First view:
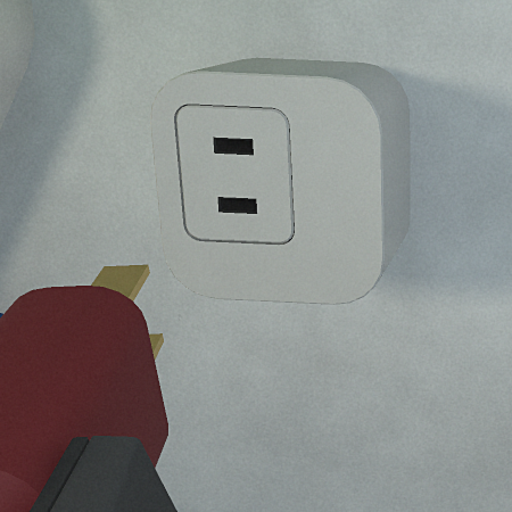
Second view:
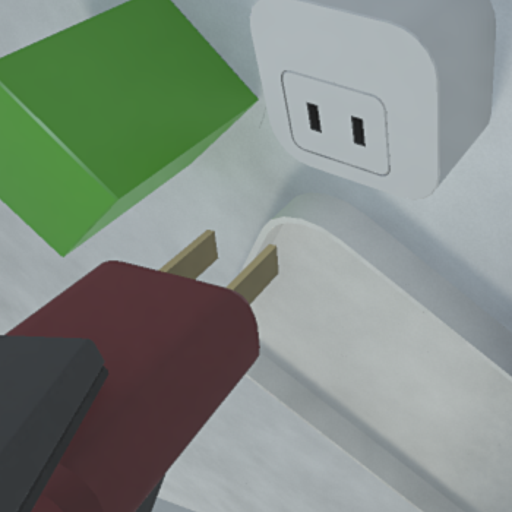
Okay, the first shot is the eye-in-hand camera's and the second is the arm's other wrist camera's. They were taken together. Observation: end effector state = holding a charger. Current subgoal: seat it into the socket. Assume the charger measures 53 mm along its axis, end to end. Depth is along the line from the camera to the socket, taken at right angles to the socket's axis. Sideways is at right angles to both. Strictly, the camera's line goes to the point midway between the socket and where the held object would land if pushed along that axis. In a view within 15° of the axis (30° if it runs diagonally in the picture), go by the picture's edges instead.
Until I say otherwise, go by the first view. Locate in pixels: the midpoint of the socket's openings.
(235, 176)
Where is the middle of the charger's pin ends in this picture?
(135, 303)
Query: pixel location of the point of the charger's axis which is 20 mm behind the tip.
(89, 384)
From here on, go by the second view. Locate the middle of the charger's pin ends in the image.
(244, 250)
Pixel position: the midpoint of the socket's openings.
(335, 124)
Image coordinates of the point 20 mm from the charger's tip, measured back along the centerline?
(172, 318)
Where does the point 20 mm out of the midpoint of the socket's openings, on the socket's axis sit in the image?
(283, 170)
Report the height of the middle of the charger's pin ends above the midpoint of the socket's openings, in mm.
44
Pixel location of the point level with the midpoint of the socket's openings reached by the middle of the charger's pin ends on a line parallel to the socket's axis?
(370, 131)
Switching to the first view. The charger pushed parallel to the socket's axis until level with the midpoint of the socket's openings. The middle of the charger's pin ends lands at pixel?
(244, 221)
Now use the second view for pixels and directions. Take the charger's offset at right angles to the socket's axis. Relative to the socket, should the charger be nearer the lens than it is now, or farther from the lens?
Farther
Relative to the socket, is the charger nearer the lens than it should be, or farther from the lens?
Nearer
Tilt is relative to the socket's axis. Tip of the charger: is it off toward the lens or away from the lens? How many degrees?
Away from the lens, 14.1°
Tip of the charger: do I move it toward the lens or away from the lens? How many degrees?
Toward the lens, 14.1°
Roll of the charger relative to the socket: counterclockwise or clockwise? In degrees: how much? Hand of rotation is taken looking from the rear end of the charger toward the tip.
0.8° counterclockwise
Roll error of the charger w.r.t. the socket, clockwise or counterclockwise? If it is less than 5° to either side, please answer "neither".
neither
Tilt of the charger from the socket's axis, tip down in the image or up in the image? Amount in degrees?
0.2° down
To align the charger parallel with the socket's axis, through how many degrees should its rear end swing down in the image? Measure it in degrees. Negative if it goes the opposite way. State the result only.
0.2
